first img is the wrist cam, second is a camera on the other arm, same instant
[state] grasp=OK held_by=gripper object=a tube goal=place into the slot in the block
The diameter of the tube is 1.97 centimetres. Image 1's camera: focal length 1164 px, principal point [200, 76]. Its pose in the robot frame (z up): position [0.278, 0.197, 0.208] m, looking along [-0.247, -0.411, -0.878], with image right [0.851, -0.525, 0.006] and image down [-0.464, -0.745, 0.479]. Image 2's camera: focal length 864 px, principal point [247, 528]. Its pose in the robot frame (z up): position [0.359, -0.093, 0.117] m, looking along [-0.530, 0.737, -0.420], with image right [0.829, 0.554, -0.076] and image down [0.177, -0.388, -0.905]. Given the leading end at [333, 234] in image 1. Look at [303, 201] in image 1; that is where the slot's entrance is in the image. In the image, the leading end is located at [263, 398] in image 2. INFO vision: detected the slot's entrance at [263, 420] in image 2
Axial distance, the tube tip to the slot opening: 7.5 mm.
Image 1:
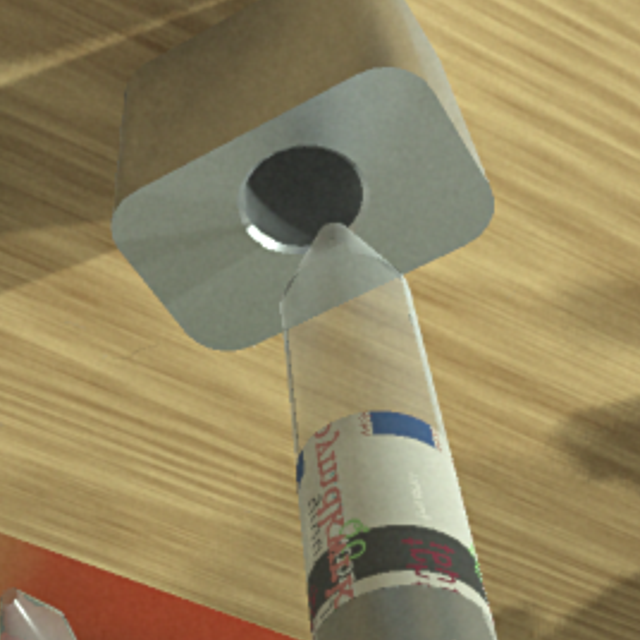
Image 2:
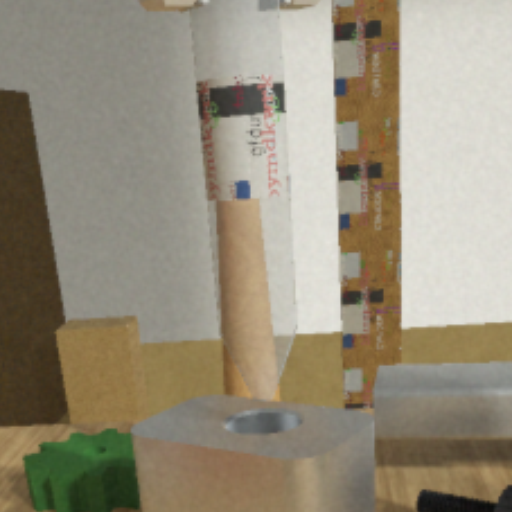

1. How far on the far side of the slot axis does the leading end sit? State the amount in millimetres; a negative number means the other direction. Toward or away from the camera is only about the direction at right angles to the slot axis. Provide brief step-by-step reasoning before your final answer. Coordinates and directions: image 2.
Image 2: leading end at [263, 398], slot at [263, 420]
Image 1: leading end at [333, 234], slot at [303, 201]
Let g be the gap along the axis, d the offset away from image 2's camera, and s the offset to the right in image 2
s ≈ 0.4 mm
In image 2 it looks 5.7 mm out along the axis: 0.95 g + 0.31 d = 5.7
In image 1 it looks 4.1 mm across the axis (right is positive): -0.83 d + 0.55 s = 4.1
Solving: g = 7.5 mm, d = -4.7 mm
Final answer: -4.7
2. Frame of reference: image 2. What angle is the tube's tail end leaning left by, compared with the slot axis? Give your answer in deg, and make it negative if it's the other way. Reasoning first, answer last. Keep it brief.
Leading end at [263, 398]
50 mm back along its center line: [248, 192]
If it were straight, that would be at [248, 192]
The difference has a component of 0.6 px left
At about 4.26 px/mm, that's 0.6 / 4.26 = 0.1 mm
Its tail end leans asin(0.1 / 50) = 0° that way
Final answer: 0
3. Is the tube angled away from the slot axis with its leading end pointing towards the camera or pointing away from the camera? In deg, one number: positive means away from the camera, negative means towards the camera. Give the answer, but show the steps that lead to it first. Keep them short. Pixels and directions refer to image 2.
If it were straight, the tube would be seen about 74° from end-on
It's seen about 74° from end-on
Its tail end leans 74 - 74 = 0°
Final answer: 0
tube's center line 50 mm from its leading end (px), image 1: [374, 473]
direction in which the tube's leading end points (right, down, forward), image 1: [0.00, -0.48, 0.88]
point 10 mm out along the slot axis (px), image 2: [260, 384]
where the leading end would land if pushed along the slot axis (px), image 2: [265, 426]
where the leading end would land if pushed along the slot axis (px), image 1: [329, 208]
